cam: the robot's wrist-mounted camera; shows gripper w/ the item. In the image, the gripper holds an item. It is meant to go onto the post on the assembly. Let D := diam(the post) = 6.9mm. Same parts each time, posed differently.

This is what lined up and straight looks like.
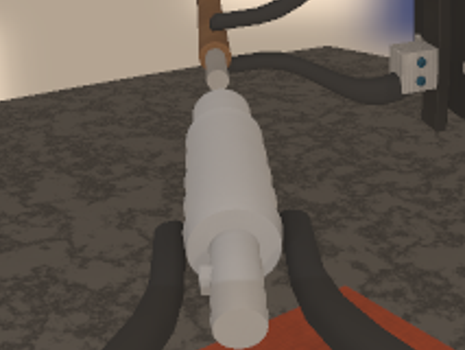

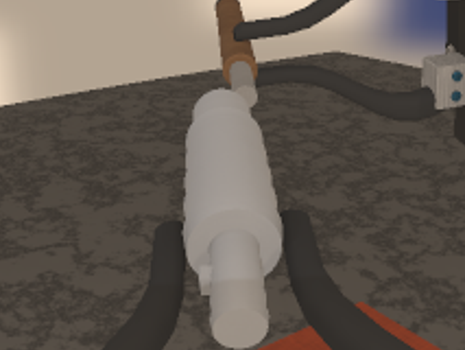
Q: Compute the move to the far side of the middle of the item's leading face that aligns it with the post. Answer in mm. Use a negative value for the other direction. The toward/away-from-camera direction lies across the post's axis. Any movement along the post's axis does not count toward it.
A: -0.7

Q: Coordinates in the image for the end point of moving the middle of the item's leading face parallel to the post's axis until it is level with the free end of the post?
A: (220, 102)

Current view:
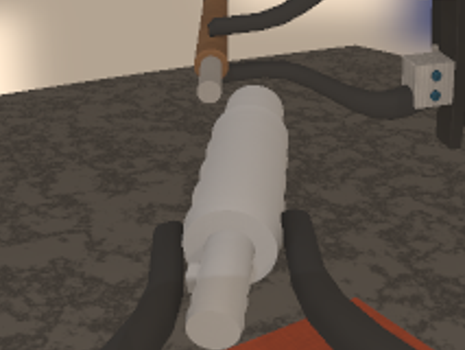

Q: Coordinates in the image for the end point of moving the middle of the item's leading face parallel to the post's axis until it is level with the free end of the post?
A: (252, 93)

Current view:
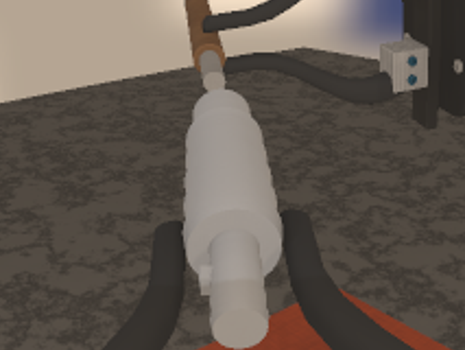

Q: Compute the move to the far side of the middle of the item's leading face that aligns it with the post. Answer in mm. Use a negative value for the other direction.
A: 0.0

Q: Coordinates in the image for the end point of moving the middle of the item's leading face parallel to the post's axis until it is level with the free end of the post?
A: (214, 82)

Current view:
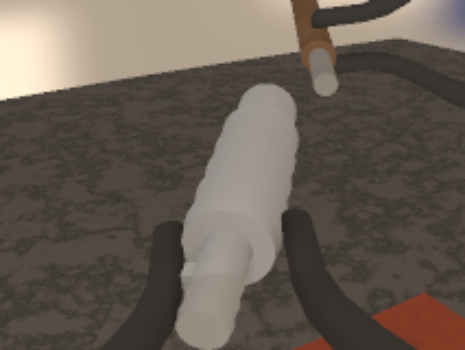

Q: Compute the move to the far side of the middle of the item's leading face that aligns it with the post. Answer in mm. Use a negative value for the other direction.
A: -0.8

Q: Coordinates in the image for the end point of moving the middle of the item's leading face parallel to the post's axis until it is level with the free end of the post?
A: (267, 94)

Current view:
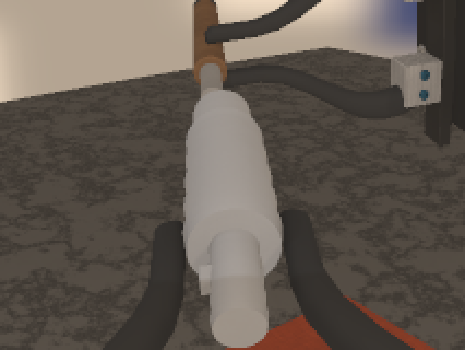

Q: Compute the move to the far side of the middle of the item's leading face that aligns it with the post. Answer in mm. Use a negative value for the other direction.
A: 1.4

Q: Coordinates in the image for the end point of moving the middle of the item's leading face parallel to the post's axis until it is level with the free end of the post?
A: (219, 92)

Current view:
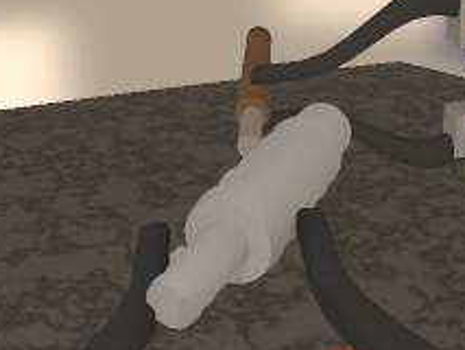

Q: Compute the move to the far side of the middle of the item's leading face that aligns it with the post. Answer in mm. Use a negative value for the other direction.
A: 9.0

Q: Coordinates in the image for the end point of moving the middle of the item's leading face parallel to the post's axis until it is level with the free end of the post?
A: (320, 116)

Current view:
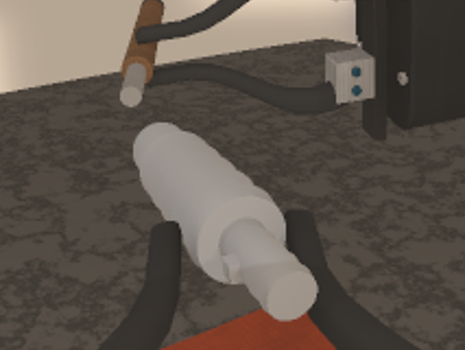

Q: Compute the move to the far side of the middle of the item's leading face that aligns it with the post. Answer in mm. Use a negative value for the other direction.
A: -1.1

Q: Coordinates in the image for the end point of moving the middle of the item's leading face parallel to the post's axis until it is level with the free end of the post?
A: (165, 105)
